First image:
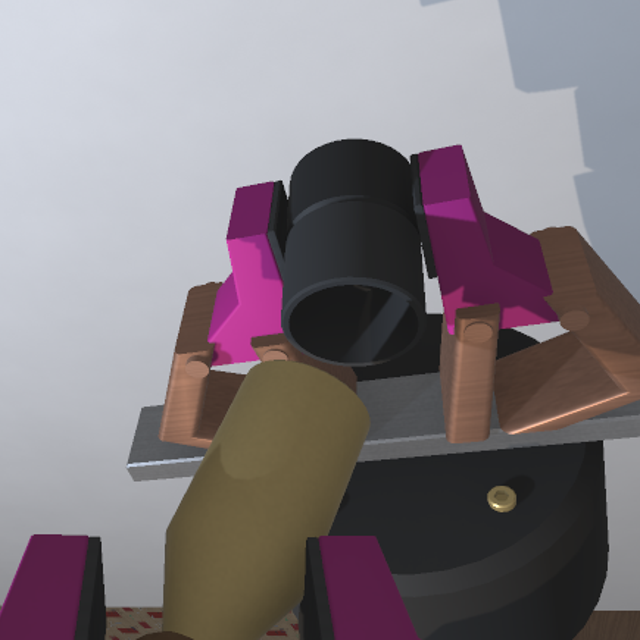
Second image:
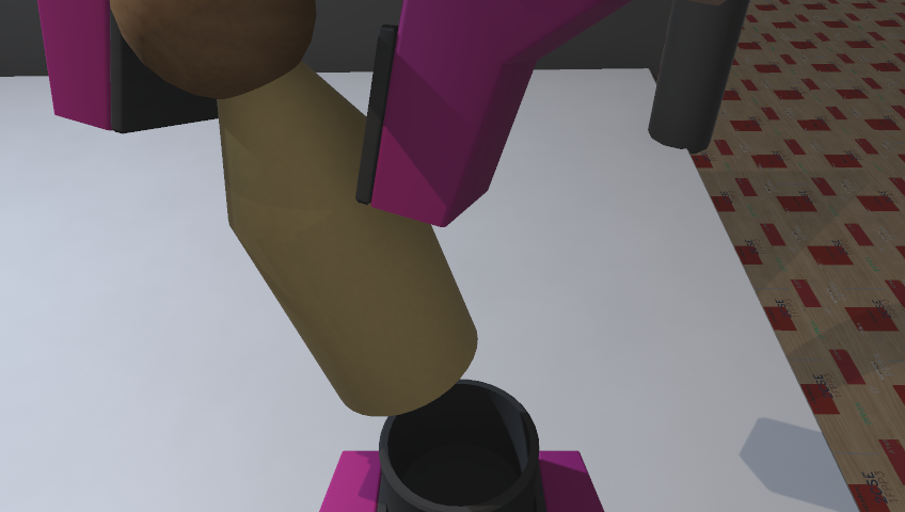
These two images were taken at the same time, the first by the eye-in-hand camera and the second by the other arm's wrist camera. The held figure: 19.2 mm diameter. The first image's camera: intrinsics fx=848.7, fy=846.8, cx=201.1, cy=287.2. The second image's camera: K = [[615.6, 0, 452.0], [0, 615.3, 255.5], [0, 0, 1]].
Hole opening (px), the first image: [352, 326]
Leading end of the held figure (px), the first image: [307, 401]
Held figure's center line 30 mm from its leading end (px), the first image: [222, 588]
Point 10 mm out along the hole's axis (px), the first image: [353, 379]
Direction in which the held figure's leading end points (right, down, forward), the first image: [0.42, -0.71, 0.57]
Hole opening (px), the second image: [458, 439]
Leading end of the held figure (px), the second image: [407, 359]
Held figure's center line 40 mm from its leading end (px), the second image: [249, 60]
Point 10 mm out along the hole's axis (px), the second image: [457, 393]
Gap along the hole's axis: 14 mm
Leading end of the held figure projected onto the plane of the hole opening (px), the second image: [414, 428]
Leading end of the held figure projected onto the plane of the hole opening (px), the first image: [310, 323]
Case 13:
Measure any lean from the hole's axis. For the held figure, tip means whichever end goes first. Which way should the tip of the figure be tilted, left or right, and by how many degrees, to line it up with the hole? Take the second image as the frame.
Left, 18 degrees
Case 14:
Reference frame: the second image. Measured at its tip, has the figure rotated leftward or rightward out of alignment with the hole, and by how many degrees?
Rightward, 18°
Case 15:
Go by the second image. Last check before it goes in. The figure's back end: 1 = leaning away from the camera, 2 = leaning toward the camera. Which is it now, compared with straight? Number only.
1
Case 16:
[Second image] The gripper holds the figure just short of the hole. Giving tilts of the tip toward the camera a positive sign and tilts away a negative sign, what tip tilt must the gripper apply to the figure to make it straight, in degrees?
-7°
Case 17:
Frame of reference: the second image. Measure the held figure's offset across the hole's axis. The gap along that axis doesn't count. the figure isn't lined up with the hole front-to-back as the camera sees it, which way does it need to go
forward, toward the camera
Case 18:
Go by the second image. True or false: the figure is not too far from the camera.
False
